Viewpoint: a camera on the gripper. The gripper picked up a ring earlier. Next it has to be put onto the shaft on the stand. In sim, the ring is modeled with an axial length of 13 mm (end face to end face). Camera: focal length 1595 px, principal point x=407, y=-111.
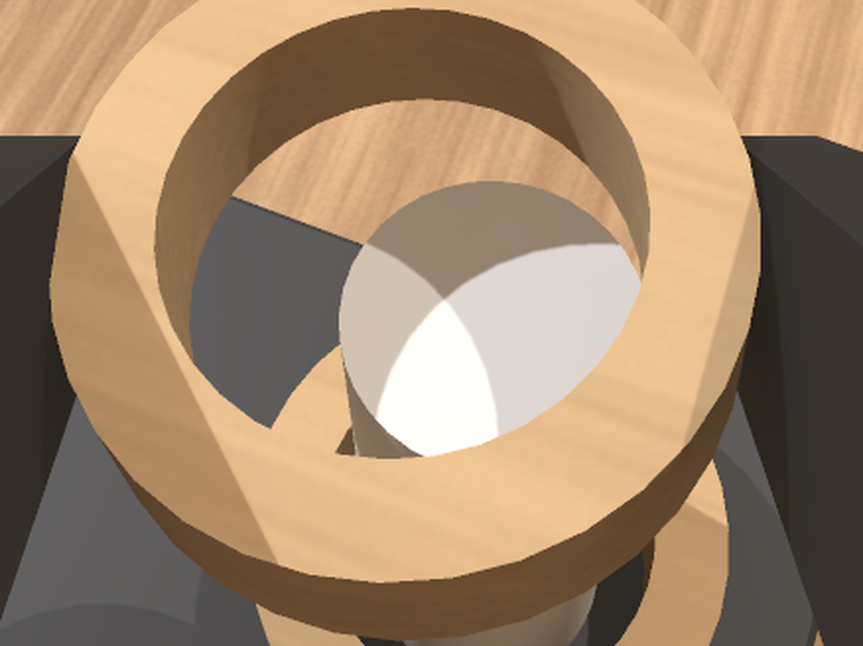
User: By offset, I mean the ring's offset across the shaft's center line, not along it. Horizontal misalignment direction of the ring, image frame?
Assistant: left

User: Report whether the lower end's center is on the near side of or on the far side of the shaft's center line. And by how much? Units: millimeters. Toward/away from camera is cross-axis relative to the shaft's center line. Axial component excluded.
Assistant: near side, 1 mm

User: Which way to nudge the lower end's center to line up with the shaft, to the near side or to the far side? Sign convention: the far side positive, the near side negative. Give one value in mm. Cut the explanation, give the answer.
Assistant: +1
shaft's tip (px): x=493, y=318
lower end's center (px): x=414, y=294
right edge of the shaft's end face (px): x=648, y=318
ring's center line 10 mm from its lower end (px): x=403, y=231
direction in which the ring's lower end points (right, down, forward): [0.08, 0.63, 0.77]
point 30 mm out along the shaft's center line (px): x=500, y=117
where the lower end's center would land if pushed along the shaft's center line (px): x=416, y=329
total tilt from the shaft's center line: 3 degrees
